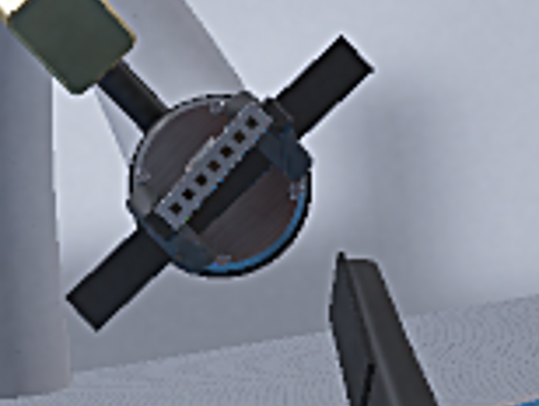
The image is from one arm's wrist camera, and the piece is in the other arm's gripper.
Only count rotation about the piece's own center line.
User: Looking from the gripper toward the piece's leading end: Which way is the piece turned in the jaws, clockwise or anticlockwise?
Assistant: Clockwise
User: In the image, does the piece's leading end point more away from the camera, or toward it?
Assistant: Toward
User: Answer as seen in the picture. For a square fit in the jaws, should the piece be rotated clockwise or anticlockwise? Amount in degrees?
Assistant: Clockwise, 5 degrees
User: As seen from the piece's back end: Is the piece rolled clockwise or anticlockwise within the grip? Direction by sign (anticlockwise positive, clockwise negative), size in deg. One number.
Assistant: -5
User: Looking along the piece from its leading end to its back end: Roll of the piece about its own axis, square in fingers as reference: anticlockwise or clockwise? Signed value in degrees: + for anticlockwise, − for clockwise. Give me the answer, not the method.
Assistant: 5
